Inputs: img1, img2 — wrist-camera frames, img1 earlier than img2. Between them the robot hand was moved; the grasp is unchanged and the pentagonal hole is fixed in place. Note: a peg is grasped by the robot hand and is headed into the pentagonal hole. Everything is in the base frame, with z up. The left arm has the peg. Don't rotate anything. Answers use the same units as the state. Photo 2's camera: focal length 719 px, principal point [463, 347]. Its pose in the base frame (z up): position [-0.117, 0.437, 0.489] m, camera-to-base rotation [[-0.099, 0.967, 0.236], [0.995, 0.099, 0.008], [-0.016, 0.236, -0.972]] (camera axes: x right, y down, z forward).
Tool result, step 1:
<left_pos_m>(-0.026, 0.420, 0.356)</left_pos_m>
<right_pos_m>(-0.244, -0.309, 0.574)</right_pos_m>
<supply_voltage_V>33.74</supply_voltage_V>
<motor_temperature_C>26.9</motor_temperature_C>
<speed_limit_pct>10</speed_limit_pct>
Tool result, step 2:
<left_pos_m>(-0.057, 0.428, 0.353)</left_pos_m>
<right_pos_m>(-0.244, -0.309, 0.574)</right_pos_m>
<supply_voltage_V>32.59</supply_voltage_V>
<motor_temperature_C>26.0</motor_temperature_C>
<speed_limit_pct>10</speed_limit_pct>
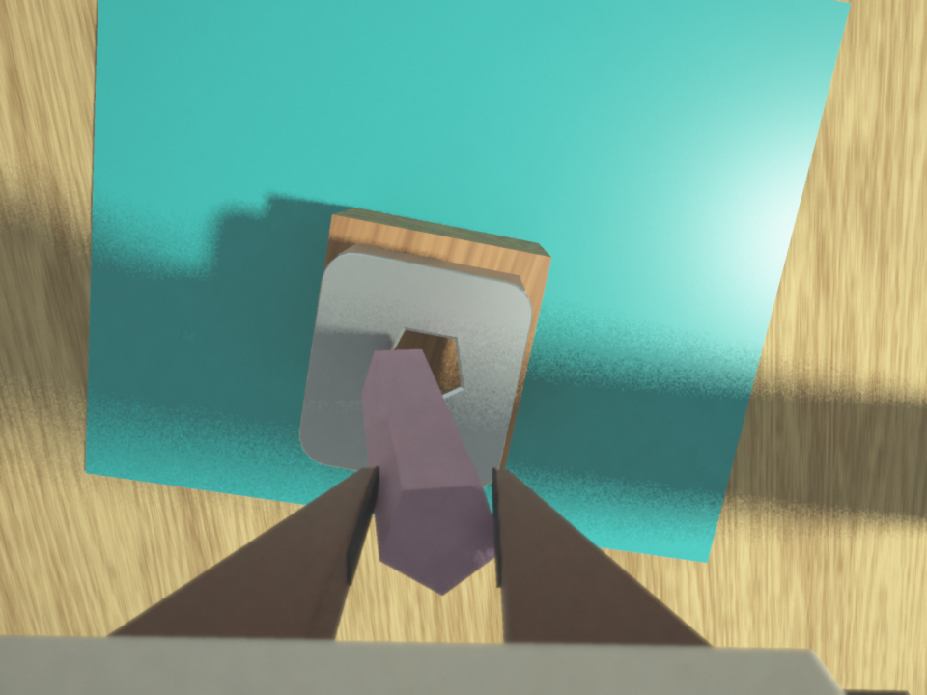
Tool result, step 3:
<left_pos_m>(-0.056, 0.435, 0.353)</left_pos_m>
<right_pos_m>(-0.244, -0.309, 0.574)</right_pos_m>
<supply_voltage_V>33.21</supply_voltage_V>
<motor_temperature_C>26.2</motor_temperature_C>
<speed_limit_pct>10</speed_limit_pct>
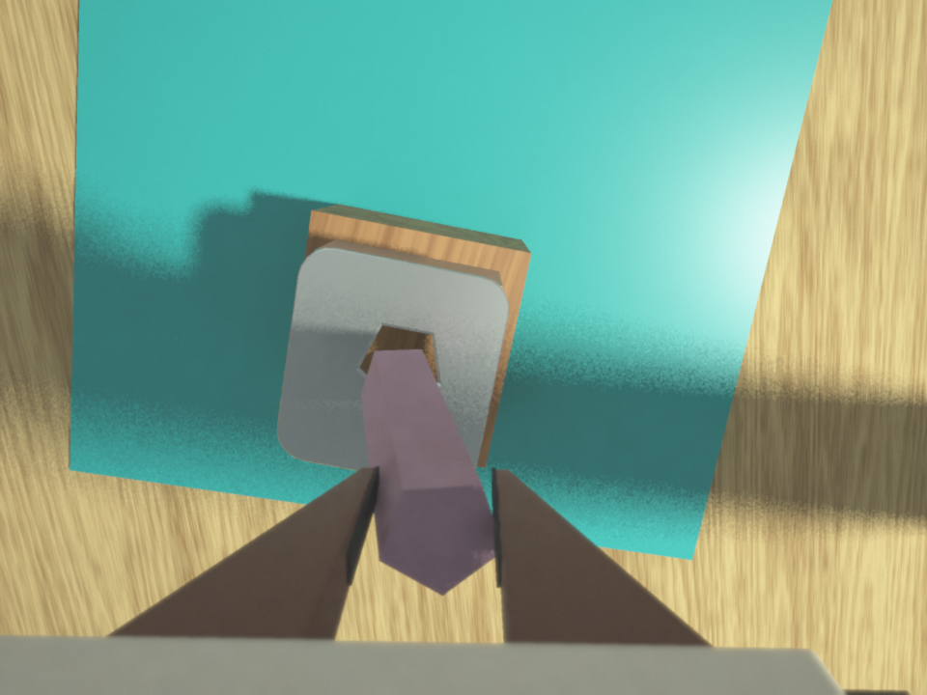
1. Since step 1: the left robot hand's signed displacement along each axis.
(-0.030, 0.015, -0.003)
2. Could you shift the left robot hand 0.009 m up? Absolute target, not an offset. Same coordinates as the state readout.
(-0.056, 0.435, 0.362)
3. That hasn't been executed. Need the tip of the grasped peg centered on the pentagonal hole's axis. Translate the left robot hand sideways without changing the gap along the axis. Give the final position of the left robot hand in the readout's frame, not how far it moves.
(-0.057, 0.434, 0.353)
